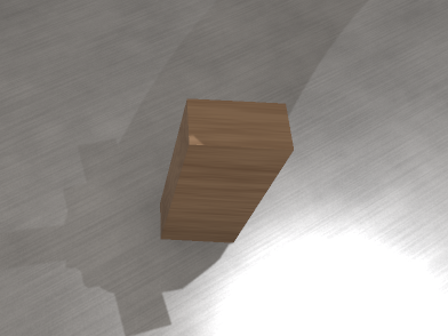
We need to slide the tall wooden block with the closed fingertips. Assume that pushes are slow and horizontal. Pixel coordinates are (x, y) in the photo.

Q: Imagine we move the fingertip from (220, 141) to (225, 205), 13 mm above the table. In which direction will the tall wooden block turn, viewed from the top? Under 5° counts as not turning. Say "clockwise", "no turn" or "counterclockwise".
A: clockwise
